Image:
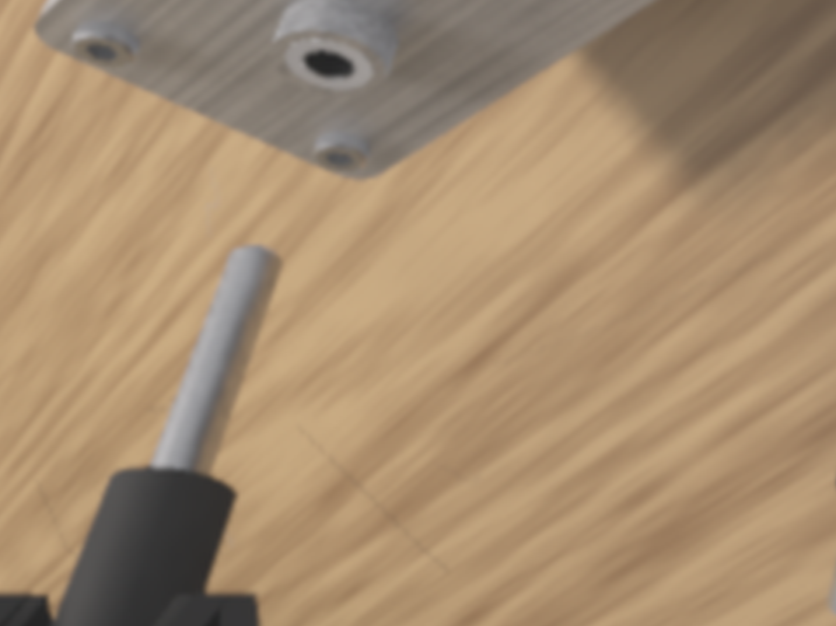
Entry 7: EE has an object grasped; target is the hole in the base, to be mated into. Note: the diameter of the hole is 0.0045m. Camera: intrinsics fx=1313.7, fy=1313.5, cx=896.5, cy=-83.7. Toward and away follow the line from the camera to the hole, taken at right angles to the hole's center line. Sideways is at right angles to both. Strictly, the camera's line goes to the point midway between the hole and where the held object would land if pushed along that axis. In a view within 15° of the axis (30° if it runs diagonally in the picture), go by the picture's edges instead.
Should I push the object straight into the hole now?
Yes. It's lined up and straight, so push it straight in.
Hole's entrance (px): (329, 64)
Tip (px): (259, 253)
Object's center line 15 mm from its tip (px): (189, 444)
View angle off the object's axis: 65 degrees
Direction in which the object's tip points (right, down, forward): [0.00, -0.73, 0.68]
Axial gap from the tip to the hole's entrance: 18 mm
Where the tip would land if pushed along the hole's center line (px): (327, 64)
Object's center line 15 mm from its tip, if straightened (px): (190, 444)
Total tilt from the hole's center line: 0 degrees
